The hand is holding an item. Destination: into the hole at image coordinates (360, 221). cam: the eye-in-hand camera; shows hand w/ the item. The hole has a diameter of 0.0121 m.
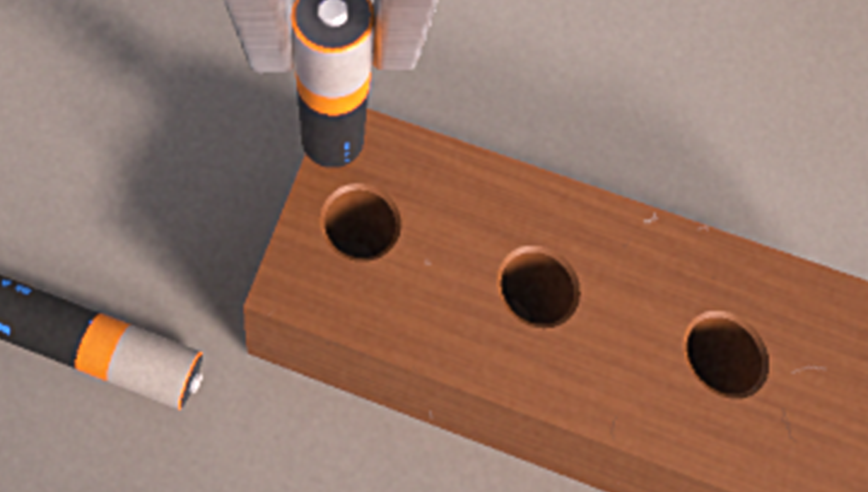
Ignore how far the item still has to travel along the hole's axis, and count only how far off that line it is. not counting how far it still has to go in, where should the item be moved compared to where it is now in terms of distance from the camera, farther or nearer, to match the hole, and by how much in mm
nearer, 10.7 mm
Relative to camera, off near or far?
Far
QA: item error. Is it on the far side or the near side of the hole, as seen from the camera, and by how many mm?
Far side, 10.7 mm
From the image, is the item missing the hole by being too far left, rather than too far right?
Yes
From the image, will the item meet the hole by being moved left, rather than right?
No
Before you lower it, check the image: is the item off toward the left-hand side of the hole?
Yes
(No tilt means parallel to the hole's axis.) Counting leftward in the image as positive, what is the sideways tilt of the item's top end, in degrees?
3°
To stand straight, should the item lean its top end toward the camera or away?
away
